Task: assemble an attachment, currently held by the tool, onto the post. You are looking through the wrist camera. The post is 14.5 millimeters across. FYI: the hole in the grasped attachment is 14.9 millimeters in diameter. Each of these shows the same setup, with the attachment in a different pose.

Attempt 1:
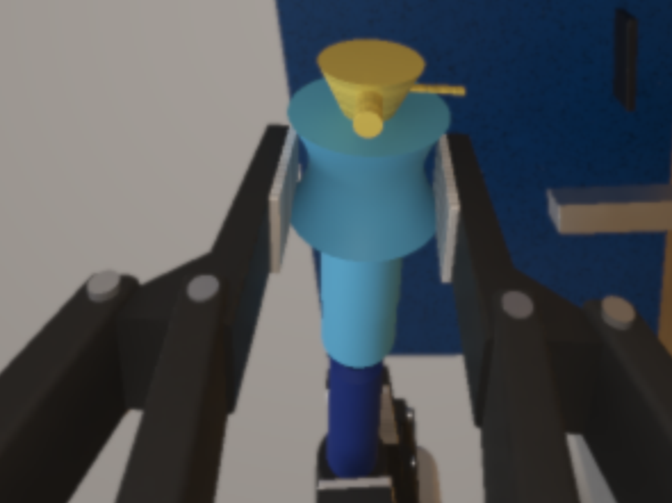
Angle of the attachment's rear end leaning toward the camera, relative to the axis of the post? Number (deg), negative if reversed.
0

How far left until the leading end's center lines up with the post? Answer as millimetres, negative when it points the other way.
0.0

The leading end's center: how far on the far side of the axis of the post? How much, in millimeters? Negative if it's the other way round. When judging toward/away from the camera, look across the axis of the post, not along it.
0.0

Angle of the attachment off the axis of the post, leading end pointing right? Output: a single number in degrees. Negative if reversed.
0

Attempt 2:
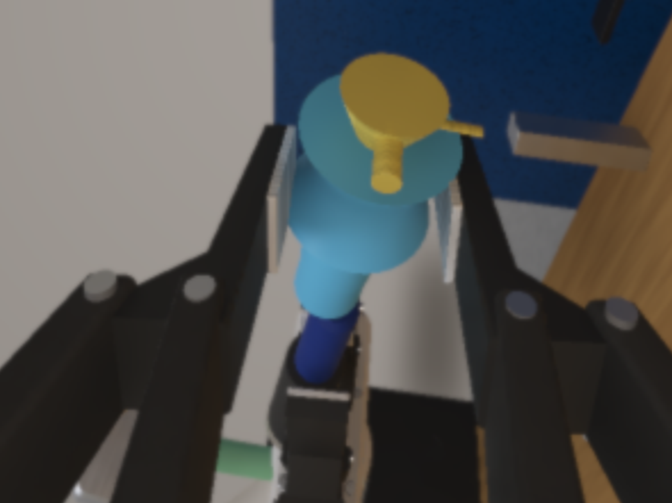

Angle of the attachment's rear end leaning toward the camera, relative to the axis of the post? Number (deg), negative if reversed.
0

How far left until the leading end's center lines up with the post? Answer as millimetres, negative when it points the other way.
-4.7

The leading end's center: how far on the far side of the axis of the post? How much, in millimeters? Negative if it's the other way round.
-2.1

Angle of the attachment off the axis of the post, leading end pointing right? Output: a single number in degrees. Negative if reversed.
0

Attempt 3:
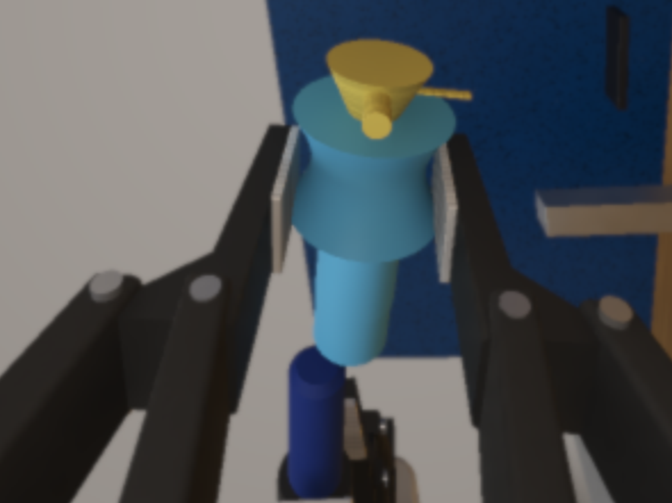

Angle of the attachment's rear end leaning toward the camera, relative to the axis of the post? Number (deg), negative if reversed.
0

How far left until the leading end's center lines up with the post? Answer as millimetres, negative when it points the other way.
7.9

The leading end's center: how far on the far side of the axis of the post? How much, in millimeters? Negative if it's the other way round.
7.5

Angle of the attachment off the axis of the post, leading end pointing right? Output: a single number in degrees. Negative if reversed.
-3

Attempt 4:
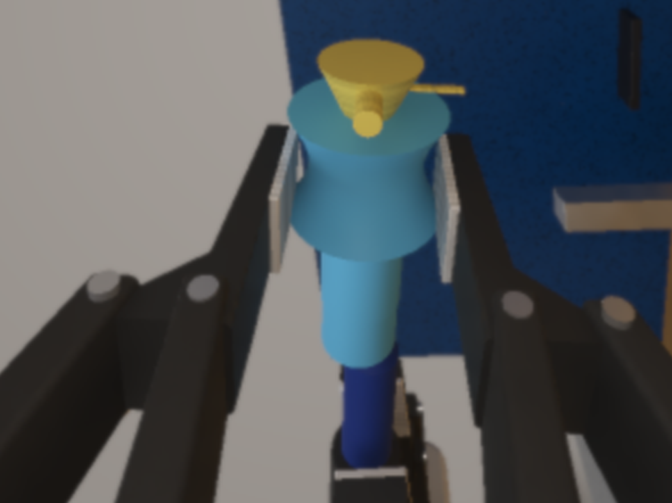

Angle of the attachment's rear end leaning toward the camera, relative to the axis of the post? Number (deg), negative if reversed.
0

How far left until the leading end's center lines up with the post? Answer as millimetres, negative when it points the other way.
-3.9

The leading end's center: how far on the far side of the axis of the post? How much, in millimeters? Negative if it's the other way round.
-2.7

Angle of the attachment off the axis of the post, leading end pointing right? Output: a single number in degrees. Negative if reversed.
0

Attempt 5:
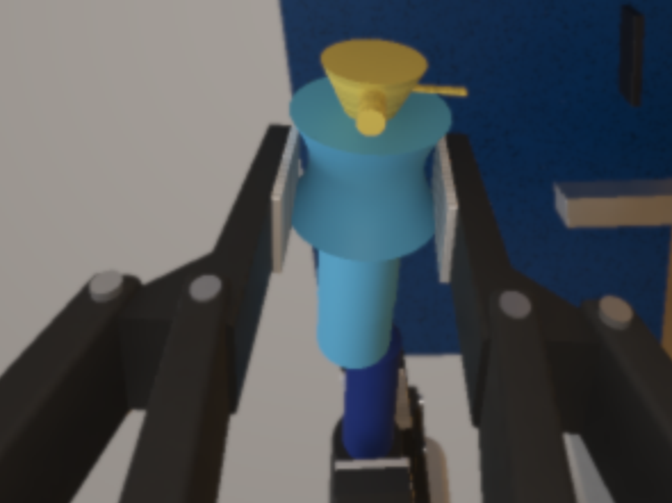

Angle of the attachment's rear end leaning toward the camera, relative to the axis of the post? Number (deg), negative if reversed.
0

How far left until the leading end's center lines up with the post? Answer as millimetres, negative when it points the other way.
-5.6

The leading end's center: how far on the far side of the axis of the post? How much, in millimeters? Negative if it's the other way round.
-2.1

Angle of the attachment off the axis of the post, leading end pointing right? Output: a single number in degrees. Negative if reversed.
-1

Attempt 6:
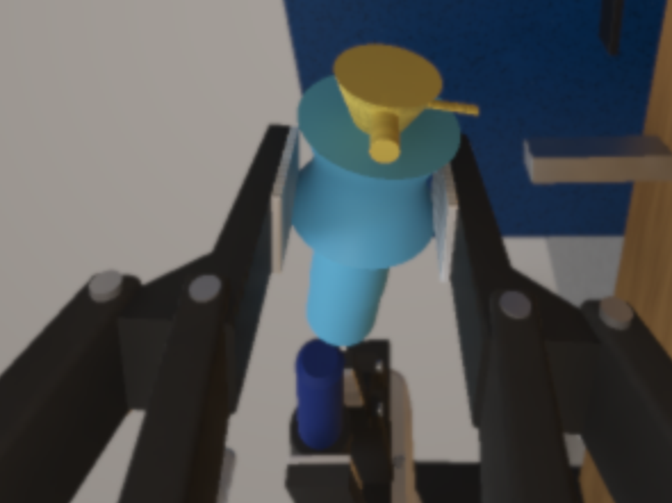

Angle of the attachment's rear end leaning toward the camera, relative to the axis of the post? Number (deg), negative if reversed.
-3

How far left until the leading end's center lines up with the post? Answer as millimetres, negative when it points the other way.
5.9

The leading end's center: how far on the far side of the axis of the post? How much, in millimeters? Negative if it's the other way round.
-0.8

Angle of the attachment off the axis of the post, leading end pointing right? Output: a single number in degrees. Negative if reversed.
-7

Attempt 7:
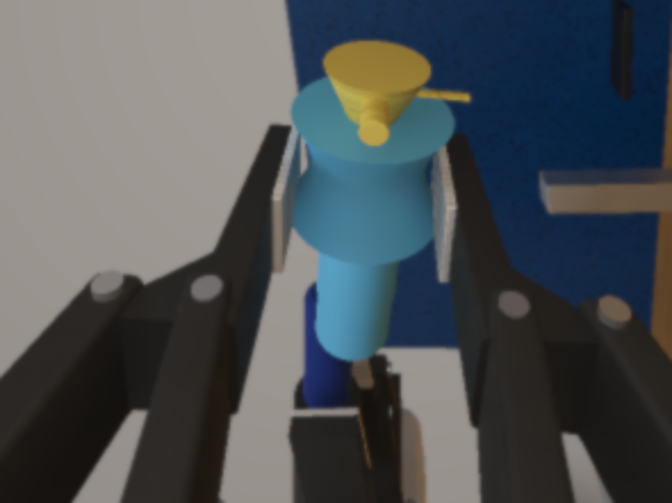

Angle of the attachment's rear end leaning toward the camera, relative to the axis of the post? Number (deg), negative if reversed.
3

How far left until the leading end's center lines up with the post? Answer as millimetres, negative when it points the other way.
6.3

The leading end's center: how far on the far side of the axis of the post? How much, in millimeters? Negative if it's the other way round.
-11.8

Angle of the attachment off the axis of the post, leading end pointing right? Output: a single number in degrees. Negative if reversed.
-2

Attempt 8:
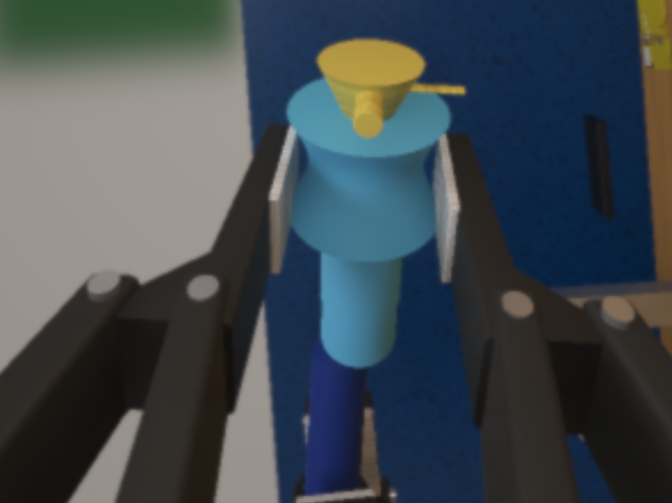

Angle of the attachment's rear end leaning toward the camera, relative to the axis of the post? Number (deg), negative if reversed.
17

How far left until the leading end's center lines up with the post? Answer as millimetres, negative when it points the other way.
4.4

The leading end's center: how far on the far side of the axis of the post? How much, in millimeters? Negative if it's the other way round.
-0.1

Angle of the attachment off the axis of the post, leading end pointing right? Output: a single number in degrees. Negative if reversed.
1
